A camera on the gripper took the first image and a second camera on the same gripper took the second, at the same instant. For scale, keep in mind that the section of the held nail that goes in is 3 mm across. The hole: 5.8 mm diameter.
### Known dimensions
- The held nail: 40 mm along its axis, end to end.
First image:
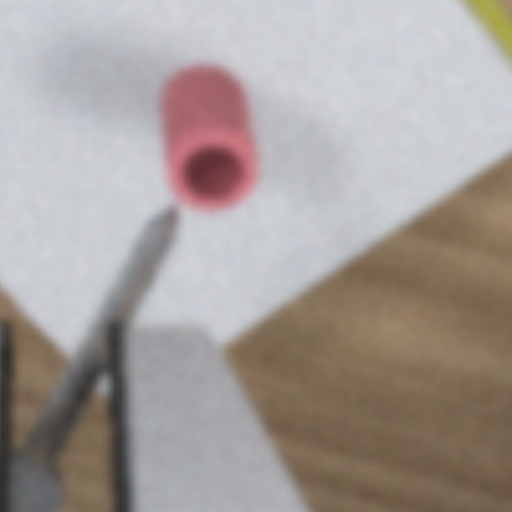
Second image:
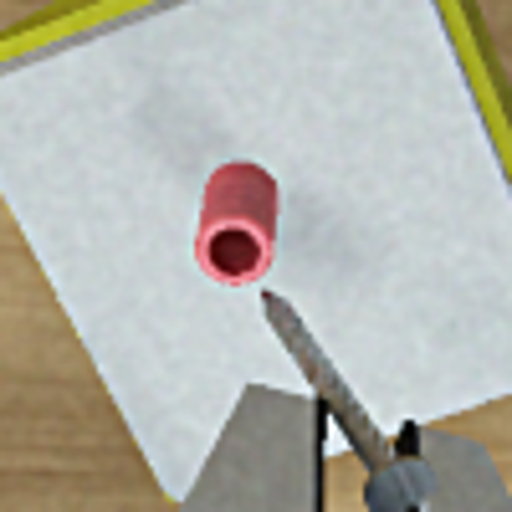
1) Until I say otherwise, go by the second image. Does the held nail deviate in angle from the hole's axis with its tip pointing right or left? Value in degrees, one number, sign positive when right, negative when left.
-20
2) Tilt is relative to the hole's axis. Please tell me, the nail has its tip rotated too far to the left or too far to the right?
Too far to the left.
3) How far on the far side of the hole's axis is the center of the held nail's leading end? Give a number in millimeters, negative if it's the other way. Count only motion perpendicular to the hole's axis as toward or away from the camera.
1
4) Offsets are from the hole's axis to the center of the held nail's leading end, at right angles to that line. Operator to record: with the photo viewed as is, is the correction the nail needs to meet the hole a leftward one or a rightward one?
Leftward
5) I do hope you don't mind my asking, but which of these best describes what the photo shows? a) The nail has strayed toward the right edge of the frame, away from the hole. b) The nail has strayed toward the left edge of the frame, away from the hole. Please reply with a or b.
a
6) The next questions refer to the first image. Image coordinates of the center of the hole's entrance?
(213, 172)
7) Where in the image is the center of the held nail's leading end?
(175, 204)
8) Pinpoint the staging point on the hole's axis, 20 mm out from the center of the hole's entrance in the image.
(228, 283)
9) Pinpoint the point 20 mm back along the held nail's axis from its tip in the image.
(105, 335)
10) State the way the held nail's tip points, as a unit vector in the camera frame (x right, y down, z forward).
[0.33, -0.51, 0.80]
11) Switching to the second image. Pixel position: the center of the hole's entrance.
(233, 252)
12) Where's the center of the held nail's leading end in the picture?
(263, 290)
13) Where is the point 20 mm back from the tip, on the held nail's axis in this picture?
(327, 383)
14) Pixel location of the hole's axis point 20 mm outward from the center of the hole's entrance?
(221, 343)
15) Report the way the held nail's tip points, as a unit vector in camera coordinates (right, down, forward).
[-0.34, -0.42, 0.84]
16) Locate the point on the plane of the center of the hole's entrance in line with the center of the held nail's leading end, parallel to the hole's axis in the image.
(266, 262)
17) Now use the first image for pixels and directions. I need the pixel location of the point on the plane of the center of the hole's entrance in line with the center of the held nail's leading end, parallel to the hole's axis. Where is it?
(172, 170)
